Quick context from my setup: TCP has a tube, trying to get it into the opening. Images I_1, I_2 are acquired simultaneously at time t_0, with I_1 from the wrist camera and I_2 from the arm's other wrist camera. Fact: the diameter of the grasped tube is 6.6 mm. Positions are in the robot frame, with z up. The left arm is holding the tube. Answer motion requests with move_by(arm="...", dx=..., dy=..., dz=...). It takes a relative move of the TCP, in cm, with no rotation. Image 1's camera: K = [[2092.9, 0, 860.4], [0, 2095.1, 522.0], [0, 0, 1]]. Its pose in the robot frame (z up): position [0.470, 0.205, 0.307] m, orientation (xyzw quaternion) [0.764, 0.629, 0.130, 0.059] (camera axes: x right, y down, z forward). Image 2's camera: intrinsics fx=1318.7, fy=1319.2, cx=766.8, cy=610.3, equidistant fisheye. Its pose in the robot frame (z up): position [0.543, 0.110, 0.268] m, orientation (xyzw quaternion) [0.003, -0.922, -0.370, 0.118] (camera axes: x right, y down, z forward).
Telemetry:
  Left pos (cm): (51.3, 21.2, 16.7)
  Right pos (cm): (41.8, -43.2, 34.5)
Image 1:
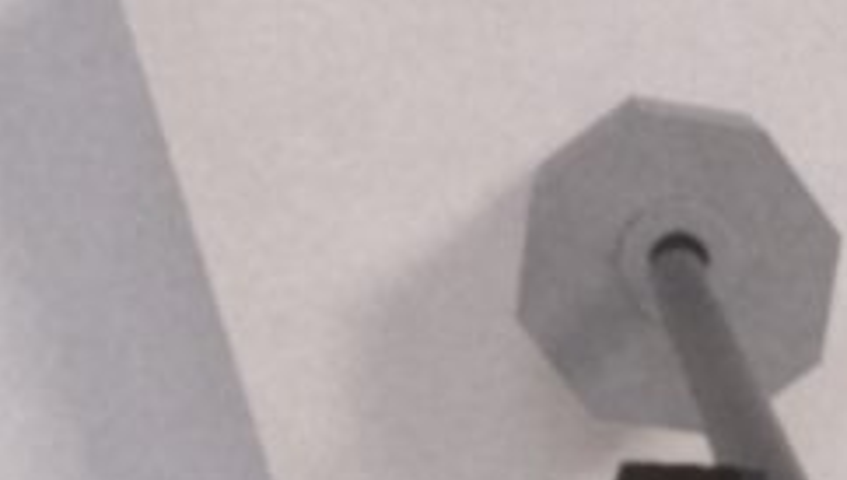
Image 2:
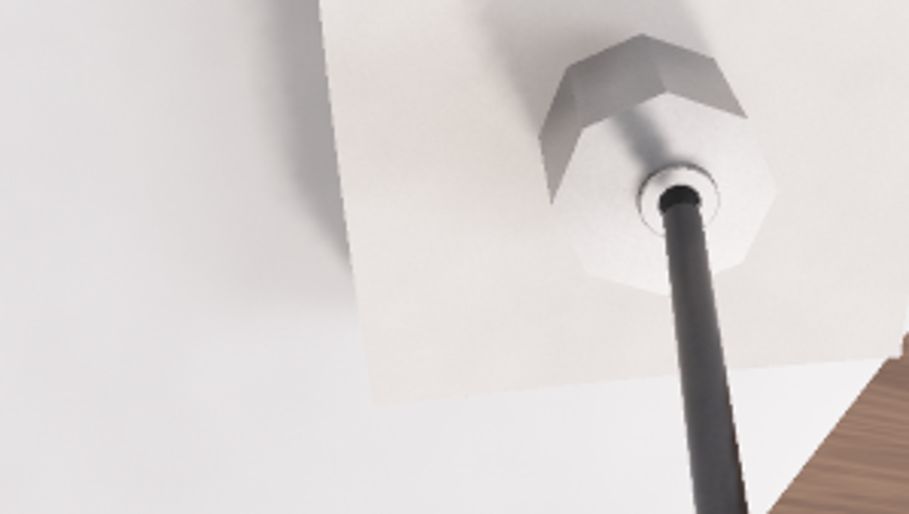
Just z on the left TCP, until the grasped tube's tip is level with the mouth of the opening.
move_by(arm="left", dx=0.0, dy=0.0, dz=-0.7)
